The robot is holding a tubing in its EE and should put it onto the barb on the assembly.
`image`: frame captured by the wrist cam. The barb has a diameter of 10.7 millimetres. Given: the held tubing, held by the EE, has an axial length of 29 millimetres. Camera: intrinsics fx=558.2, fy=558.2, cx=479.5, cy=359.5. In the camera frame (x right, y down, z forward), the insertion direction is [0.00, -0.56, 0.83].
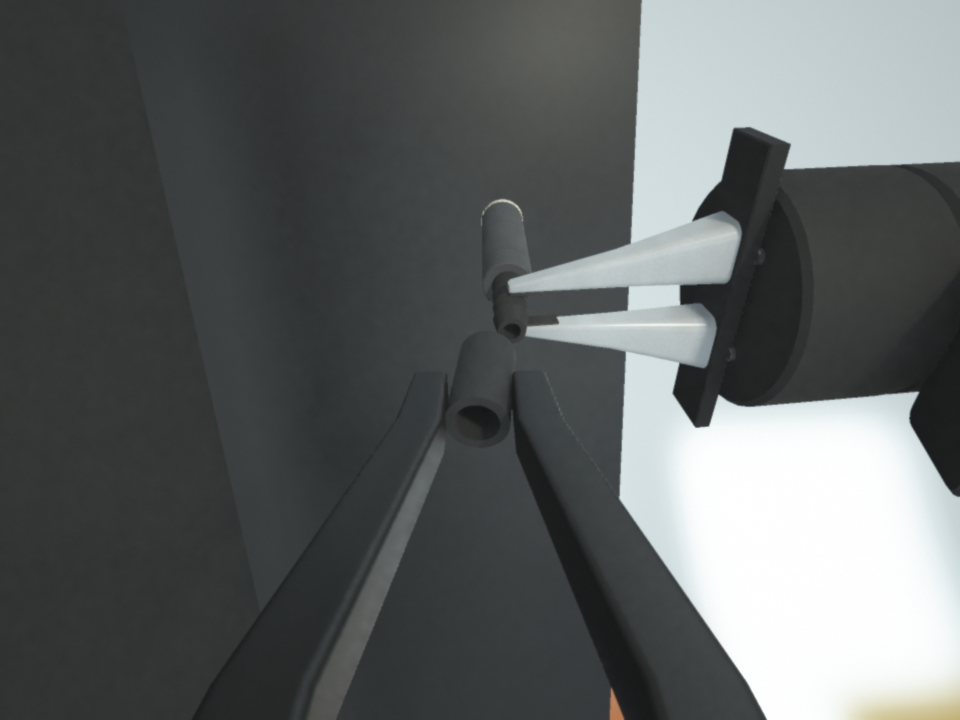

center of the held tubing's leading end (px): (487, 354)
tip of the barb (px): (511, 331)
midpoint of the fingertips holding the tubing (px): (479, 389)
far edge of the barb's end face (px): (512, 343)
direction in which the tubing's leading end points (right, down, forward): [0.10, -0.57, 0.82]
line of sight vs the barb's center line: 31.4 degrees
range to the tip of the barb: 16.3 cm
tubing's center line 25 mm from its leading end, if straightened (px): (489, 411)
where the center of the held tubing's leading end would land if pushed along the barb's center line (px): (487, 338)
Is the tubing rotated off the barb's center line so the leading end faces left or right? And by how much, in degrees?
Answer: right, 5.6 degrees
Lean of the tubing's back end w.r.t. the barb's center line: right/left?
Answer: left
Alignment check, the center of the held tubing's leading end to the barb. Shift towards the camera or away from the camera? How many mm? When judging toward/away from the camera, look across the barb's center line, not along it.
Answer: towards, 2.1 mm
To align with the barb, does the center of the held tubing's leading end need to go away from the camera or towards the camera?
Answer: towards
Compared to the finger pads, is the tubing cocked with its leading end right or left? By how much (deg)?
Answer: right, 5.6 degrees
